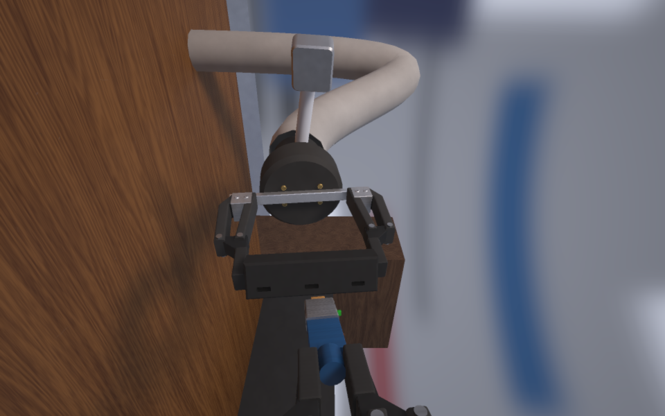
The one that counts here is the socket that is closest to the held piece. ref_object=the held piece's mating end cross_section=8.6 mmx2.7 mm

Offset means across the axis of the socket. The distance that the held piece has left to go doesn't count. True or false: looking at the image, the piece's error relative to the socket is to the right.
True

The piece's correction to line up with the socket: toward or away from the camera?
Toward

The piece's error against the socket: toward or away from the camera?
Away

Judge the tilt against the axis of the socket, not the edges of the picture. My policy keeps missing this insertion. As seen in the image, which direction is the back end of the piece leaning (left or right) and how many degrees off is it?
Right, 2 degrees

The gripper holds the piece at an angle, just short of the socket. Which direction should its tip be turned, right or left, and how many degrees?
Right, 2 degrees
